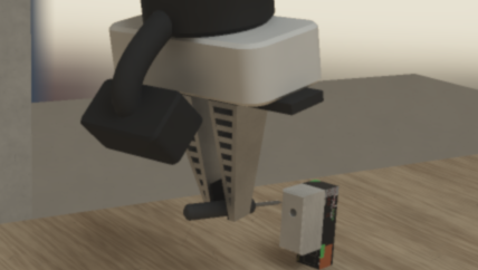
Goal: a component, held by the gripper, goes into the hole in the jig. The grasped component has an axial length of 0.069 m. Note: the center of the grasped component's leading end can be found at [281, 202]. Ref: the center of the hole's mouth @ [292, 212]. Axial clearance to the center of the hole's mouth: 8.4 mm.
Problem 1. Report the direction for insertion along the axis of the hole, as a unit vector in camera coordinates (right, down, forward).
[0.66, -0.17, 0.73]

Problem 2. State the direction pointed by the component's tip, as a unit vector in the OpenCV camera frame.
[0.74, -0.06, 0.67]

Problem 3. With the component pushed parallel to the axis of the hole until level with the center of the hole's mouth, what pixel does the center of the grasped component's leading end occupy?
[291, 199]

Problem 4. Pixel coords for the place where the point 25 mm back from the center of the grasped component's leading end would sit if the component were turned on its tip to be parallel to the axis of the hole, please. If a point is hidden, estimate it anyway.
[252, 210]

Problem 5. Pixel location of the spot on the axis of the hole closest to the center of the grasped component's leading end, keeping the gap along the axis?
[283, 215]

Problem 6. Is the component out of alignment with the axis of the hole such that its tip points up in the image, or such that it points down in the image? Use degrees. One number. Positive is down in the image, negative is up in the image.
8

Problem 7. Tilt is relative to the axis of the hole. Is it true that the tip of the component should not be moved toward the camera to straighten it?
Yes
